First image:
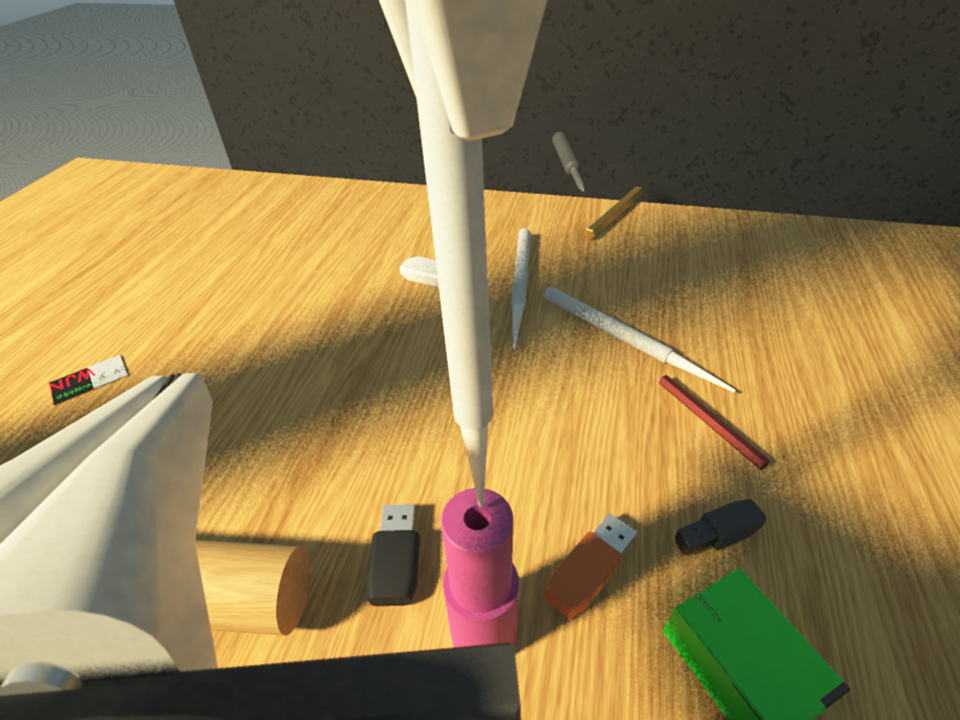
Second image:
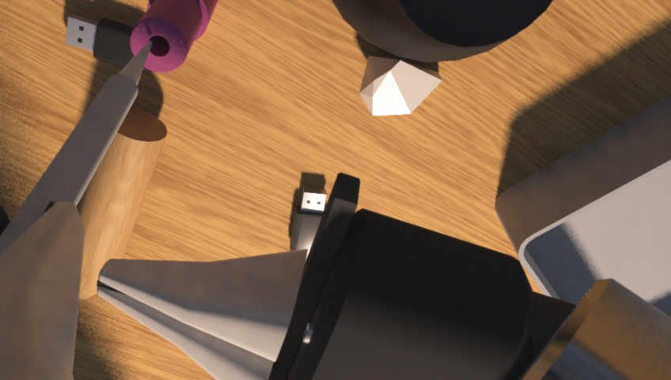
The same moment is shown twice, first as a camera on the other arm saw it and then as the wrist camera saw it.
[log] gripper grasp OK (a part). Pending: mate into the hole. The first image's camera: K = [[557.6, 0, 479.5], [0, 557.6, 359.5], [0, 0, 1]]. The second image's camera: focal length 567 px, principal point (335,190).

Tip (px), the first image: (481,505)
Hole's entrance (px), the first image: (477,517)
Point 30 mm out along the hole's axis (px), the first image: (472,440)
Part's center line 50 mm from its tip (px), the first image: (469,356)
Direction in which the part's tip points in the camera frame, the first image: [0.04, 0.72, 0.69]
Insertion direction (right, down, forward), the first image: [0.03, 0.73, 0.69]
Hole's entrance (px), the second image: (158,46)
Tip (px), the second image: (150,42)
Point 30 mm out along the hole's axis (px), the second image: (135,83)
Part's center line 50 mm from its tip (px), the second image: (105,116)
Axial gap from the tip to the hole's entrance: 1.8 mm
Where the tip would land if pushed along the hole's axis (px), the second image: (151,40)
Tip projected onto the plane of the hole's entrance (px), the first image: (481,509)

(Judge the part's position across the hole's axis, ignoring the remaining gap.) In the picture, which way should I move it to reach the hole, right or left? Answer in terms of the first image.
left

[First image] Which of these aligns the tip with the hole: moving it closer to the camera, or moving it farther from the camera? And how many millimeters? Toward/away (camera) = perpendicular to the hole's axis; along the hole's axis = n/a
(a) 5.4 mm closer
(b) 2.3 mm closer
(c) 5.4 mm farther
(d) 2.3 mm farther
b

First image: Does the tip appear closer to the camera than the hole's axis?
No

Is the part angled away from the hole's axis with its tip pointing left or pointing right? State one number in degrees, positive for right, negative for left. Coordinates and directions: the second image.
0

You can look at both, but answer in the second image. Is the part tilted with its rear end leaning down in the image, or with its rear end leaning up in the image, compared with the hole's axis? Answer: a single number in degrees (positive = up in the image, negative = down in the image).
-1

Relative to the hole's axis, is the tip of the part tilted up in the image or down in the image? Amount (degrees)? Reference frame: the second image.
Up, 1°
